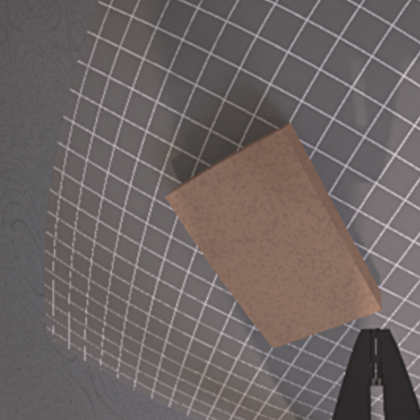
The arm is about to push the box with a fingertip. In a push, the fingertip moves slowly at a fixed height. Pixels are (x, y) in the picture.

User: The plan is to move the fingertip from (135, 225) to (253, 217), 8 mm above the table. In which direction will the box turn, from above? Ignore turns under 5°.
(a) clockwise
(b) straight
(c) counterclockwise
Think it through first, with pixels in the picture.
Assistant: In the picture, it goes mostly right.
The center of mass is at (277, 247).
The push's line passes above the center of mass.
Pushing right, above the center of mass, turns it clockwise.
Answer: a
